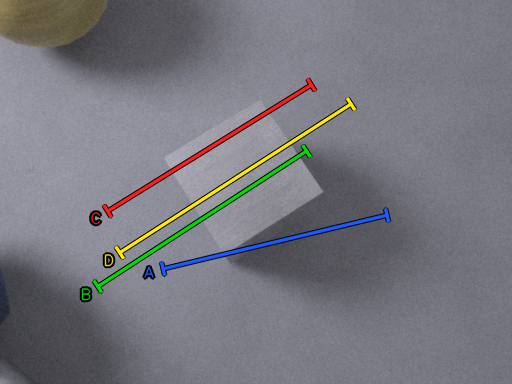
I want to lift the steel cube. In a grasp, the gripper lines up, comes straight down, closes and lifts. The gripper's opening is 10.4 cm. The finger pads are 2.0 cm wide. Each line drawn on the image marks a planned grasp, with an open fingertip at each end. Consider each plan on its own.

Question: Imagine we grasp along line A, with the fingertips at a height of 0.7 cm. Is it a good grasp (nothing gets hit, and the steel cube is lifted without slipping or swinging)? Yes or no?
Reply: No

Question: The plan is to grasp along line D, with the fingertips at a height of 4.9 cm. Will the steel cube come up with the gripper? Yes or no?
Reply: No
